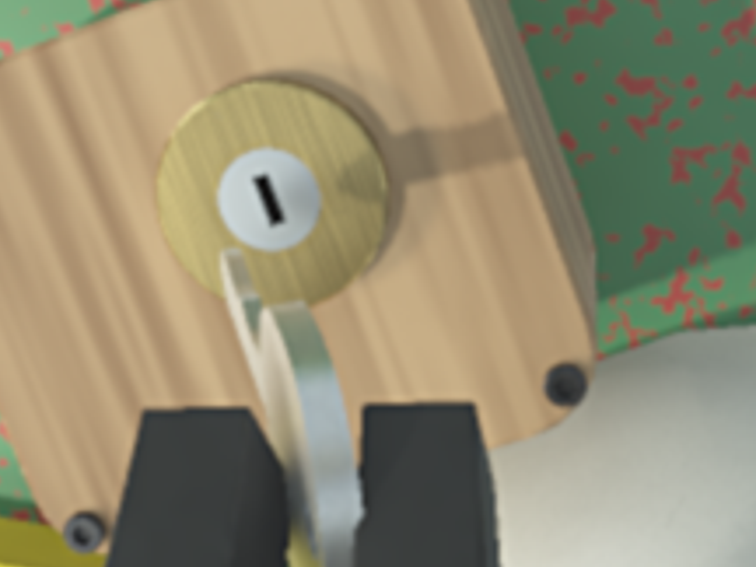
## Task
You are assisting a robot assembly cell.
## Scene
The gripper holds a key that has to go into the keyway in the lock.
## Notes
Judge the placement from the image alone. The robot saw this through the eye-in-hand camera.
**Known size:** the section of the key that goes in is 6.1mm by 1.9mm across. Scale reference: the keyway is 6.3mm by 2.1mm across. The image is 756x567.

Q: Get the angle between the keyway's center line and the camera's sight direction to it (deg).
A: 20°
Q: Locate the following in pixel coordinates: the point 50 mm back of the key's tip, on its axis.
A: [325, 512]
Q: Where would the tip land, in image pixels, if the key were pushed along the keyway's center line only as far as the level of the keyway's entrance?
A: [260, 225]
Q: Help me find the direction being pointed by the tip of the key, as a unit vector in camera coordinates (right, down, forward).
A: [-0.27, -0.21, 0.94]
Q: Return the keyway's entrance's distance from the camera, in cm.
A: 15.8 cm
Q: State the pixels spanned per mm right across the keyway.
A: 8.4
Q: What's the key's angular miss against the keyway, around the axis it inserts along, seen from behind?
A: 16 degrees clockwise
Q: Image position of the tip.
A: [229, 262]
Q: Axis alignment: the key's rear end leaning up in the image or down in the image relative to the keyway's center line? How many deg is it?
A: Down, 4°
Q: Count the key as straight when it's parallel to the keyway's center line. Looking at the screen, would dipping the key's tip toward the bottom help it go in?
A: Yes
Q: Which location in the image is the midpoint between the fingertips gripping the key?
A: [326, 449]
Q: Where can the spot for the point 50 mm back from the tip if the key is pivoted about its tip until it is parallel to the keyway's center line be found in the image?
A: [45, 474]
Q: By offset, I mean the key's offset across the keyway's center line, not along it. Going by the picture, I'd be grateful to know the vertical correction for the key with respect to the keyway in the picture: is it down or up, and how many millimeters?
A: Up, 3.2 mm
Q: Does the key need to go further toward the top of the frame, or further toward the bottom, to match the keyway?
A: Further toward the top
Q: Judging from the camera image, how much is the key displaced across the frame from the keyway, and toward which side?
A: 1.1 mm toward the left
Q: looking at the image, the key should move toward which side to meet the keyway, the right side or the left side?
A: the right side
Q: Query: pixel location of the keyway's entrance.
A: [269, 199]
